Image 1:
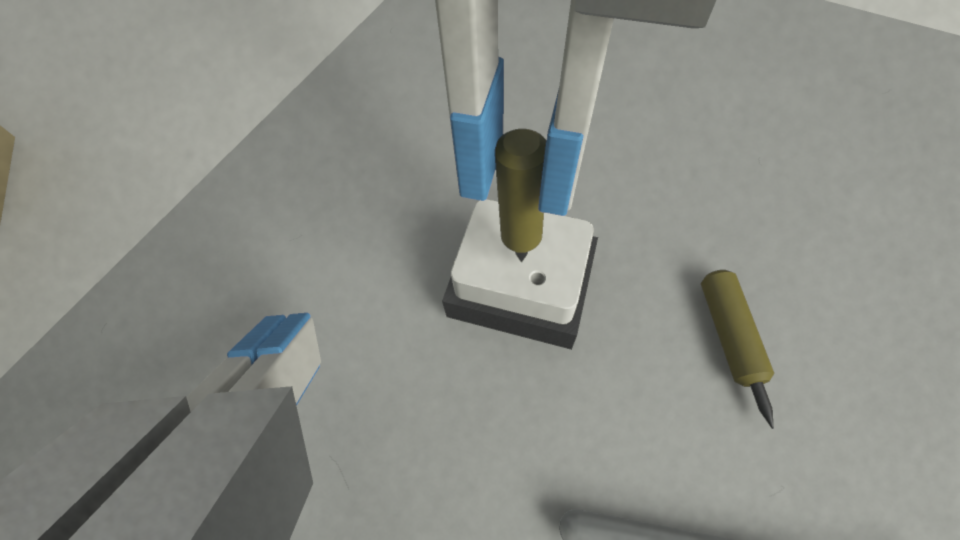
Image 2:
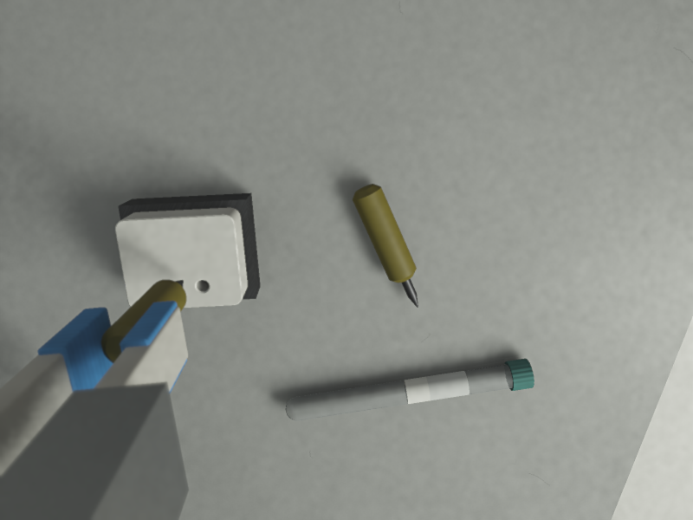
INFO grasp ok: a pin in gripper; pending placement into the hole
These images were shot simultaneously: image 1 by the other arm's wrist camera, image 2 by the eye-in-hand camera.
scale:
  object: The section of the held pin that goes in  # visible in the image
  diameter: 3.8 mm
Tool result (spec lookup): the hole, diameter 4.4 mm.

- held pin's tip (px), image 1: x=521, y=261
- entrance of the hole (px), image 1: x=537, y=277
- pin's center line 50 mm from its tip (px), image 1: x=521, y=150
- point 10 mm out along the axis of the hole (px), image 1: x=539, y=262
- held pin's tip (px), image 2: x=182, y=280
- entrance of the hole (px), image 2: x=202, y=286
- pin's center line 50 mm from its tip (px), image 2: x=125, y=345
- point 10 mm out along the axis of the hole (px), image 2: x=195, y=296
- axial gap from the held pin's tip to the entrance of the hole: 1.9 mm
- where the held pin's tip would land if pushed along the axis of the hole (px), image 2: x=184, y=278
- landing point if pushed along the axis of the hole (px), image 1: x=521, y=264

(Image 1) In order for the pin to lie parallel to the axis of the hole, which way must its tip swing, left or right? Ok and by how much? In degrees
left, 2°

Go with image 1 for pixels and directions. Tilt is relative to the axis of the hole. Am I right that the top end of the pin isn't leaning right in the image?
Yes

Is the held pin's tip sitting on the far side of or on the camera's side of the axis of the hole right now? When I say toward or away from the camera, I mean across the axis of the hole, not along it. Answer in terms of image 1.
far side

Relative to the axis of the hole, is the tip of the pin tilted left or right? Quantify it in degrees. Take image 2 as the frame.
right, 2°

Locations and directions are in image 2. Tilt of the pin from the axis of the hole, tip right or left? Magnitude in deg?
right, 2°
